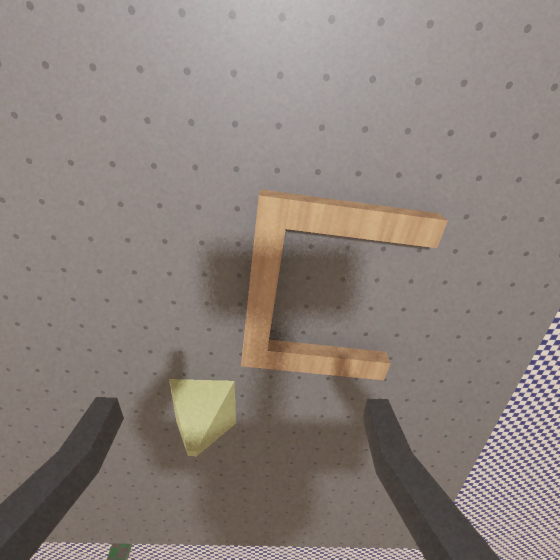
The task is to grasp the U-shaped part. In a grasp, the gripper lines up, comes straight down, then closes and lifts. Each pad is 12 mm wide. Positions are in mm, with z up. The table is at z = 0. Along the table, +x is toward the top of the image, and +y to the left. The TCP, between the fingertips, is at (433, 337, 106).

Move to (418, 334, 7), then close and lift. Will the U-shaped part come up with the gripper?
Yes.
